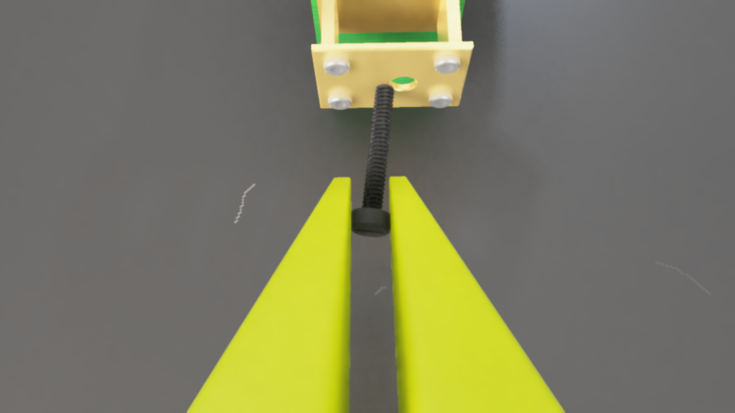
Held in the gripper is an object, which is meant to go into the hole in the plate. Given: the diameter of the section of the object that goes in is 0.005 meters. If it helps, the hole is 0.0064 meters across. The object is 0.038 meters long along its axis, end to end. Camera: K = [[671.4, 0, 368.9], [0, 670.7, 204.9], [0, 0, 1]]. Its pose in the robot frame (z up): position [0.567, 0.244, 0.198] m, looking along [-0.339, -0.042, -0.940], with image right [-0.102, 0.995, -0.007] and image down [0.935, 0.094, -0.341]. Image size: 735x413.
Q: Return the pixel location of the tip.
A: (385, 88)
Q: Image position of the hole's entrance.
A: (403, 83)
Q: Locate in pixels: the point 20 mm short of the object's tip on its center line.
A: (377, 160)
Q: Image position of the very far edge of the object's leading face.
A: (385, 93)
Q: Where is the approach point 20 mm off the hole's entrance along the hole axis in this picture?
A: (406, 156)
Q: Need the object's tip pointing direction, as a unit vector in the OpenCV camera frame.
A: [0.10, -0.93, 0.35]
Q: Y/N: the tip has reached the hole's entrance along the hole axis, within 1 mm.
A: Yes
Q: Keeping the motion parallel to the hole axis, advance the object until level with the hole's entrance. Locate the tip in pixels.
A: (385, 87)
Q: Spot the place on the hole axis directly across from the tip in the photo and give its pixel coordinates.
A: (403, 85)
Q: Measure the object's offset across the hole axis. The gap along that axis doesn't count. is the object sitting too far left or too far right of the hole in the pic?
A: too far left
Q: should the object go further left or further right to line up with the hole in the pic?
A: further right
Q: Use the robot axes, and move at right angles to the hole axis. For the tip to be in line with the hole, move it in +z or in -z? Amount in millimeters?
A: +z, 1.4 mm
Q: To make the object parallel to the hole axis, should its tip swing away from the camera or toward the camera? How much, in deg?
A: Toward, 1 deg
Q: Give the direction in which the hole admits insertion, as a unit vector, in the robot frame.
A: [-0.99, -0.12, 0.00]
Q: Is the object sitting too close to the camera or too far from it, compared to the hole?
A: Too far
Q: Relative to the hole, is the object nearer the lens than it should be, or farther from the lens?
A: Farther
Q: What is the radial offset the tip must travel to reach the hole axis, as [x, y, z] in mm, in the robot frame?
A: [-0.5, 4.6, 1.4]
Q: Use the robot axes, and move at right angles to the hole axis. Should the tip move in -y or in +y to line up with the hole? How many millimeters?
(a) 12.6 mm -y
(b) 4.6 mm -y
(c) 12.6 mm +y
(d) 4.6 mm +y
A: d
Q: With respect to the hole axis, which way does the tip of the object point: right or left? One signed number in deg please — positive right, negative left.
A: 7
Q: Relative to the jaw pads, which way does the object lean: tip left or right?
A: Right
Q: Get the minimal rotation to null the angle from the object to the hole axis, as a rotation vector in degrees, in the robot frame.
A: [0, 0, 7]
